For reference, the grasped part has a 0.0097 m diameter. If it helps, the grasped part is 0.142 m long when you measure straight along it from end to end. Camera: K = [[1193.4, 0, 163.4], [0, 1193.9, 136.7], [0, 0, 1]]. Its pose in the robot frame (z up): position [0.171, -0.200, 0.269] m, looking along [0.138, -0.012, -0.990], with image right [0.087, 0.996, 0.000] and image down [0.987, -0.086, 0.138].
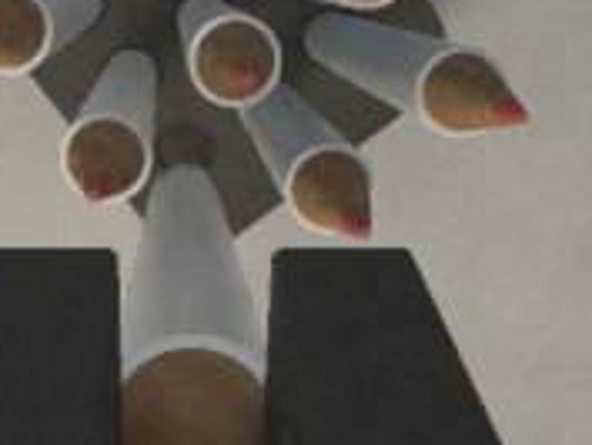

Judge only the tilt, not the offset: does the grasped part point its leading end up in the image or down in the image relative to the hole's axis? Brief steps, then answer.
Leading end at x=184, y=195
50 mm back along its center line: x=185, y=239
If it were straight, that would be at x=192, y=281
The difference has a component of 41.4 px up in the image
At about 9.04 px/mm, that's 41.4 / 9.04 = 4.6 mm
Its back end leans asin(4.6 / 50) = 5° that way, so its leading end points down in the image
So: Down
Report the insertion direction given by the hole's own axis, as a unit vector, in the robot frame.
[0.00, 0.00, -1.00]
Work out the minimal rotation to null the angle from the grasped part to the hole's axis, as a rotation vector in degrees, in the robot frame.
[0, 5, 0]
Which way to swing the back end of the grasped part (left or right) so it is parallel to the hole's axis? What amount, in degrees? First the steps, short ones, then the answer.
Leading end at x=184, y=195
50 mm back along its center line: x=185, y=239
If it were straight, that would be at x=192, y=281
The difference has a component of 6.4 px left
At about 9.26 px/mm, that's 6.4 / 9.26 = 0.7 mm
Its back end leans asin(0.7 / 50) = 1° that way, so its leading end points right
So: Right, 1°
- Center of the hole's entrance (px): x=185, y=149
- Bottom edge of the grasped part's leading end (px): x=184, y=220
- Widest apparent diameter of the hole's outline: 54 px
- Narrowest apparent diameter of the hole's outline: 53 px
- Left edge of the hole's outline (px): x=158, y=149
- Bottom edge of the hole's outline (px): x=185, y=175
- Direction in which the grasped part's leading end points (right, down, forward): [0.01, -0.05, 1.00]
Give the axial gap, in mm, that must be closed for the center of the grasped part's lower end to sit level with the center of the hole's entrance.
Hard to tell from nearly end-on: roughly 34 to 57 mm. A look from the side would help.
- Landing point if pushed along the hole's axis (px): x=180, y=151
